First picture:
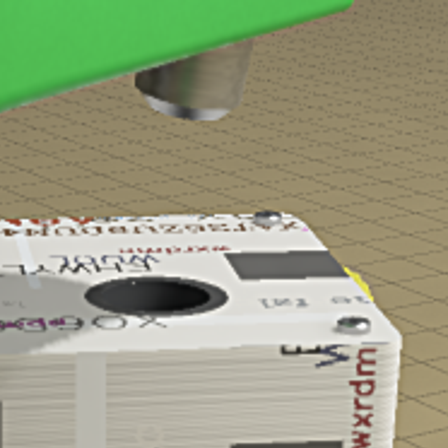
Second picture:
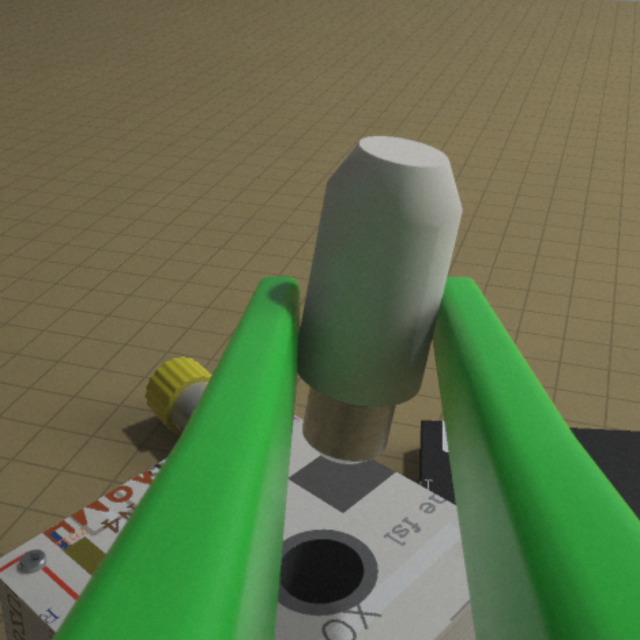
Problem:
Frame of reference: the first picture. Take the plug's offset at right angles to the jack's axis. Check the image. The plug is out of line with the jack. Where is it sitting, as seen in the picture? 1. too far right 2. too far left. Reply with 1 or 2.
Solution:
1

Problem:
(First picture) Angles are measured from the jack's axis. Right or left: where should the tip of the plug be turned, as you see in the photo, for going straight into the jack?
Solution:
right

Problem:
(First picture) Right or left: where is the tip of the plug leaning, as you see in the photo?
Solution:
left

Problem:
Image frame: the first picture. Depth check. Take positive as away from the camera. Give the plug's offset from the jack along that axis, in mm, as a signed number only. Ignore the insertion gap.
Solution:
-1.9

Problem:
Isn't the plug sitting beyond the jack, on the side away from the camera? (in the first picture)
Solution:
No

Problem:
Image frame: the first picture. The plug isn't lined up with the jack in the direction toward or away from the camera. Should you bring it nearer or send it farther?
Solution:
Farther

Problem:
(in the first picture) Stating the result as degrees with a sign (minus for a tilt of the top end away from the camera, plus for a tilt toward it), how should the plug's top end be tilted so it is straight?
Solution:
-4.4°

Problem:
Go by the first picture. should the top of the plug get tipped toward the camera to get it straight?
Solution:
no

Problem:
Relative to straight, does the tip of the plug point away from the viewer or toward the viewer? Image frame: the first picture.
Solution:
away
